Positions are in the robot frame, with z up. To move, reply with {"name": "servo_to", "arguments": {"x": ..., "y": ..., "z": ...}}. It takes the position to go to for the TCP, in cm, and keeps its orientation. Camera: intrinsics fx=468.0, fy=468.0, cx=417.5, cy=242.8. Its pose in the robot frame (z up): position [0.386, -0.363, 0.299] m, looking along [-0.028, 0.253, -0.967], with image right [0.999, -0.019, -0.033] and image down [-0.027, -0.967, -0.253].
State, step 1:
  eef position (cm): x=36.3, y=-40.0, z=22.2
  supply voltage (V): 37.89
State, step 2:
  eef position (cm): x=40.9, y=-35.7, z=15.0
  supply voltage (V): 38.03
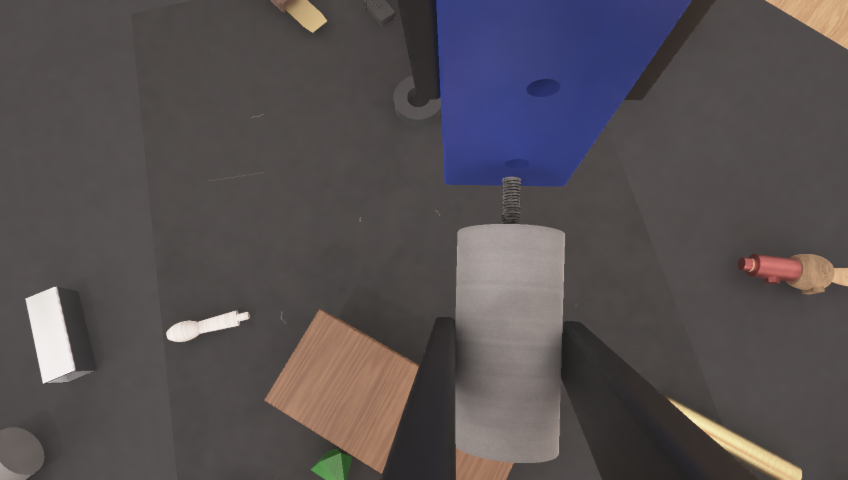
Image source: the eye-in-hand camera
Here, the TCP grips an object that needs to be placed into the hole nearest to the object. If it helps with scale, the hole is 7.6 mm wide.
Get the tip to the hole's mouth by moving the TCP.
{"name": "servo_to", "arguments": {"x": 41.1, "y": -35.3, "z": 15.2}}
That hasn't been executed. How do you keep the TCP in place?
{"name": "servo_to", "arguments": {"x": 40.9, "y": -35.7, "z": 15.0}}
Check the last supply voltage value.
38.03 V
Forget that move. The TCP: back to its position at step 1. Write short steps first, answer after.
Now at x=40.9, y=-35.7, z=15.0
Move by x=-4.6, y=-4.3, z=7.2
x: 40.9 - 4.6 = 36.3
y: -35.7 - 4.3 = -40.0
z: 15.0 + 7.2 = 22.2
So: {"name": "servo_to", "arguments": {"x": 36.3, "y": -40.0, "z": 22.2}}
